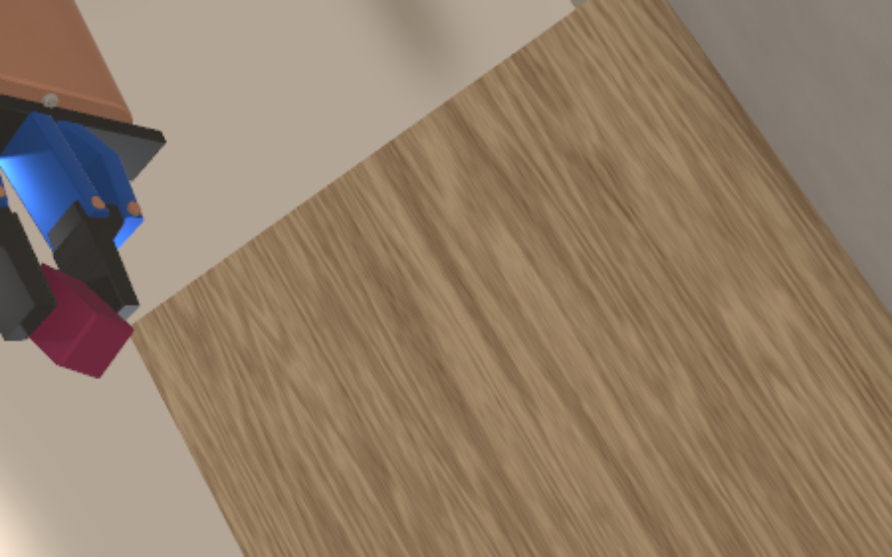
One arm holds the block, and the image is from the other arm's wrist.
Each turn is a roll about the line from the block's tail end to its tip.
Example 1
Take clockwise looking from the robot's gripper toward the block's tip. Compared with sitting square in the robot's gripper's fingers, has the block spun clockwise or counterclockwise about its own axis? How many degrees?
Counterclockwise, 20°

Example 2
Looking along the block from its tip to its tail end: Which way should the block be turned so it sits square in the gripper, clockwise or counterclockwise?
Counterclockwise
